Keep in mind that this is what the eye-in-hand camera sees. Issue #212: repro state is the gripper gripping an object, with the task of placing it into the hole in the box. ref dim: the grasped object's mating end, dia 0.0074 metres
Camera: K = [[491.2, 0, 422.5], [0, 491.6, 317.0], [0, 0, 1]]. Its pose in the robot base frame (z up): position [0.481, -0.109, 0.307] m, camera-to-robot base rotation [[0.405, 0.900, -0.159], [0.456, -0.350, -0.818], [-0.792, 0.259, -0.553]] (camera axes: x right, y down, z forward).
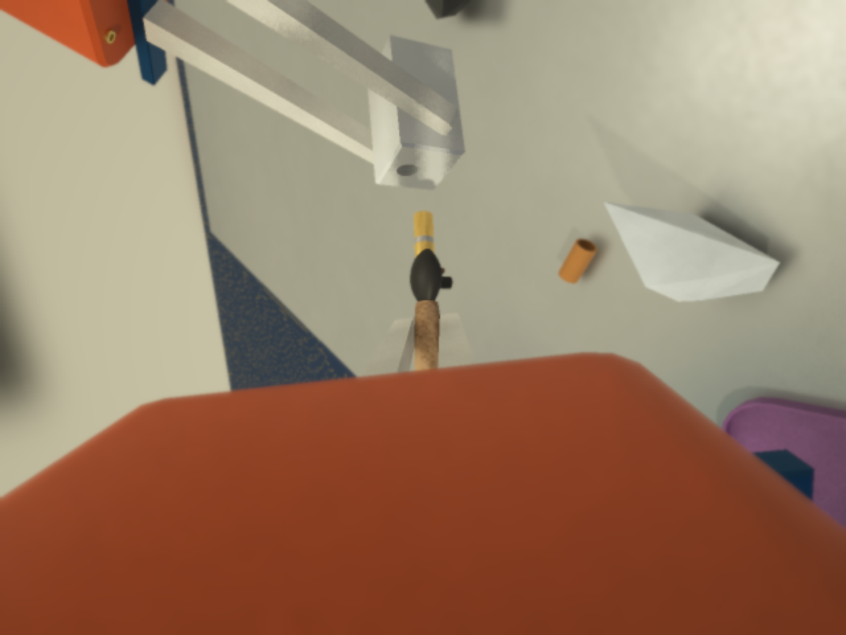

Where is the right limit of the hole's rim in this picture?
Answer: [418, 169]

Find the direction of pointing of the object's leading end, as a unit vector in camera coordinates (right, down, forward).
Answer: [-0.04, -0.97, 0.23]

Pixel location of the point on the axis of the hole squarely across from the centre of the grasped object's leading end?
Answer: [411, 213]

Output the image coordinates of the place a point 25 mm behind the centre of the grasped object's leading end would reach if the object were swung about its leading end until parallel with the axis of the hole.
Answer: [429, 277]

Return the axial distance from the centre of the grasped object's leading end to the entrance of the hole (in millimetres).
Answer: 18.0

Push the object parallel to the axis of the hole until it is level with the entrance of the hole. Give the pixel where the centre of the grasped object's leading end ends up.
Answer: [418, 172]

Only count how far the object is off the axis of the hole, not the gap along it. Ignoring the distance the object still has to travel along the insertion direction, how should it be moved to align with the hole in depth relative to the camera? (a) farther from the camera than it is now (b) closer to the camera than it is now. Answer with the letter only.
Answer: b

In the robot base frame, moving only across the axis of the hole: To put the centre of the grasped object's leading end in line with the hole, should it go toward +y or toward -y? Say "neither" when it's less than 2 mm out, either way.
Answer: neither

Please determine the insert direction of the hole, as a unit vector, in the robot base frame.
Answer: [-0.95, 0.11, -0.30]

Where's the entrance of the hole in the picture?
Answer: [407, 170]

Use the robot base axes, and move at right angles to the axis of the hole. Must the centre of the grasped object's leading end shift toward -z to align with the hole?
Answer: No

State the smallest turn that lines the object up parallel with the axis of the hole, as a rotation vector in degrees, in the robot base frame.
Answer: [0, 3, 2]

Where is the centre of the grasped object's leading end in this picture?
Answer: [423, 215]

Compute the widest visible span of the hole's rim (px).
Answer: 22

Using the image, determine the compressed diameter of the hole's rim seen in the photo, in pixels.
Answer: 11

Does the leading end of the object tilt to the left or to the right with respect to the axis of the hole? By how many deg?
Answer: 3° right

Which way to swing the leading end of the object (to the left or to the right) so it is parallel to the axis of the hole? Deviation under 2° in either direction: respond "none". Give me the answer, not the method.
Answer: Left
